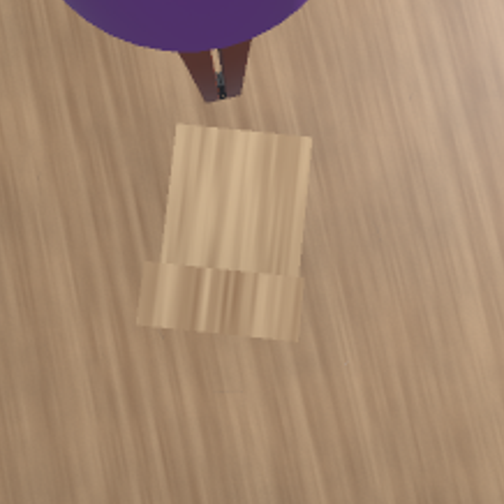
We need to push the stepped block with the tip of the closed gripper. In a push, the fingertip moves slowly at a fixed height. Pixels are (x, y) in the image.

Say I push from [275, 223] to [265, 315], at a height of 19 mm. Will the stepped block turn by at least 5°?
Yes.

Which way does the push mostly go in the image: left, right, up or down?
down
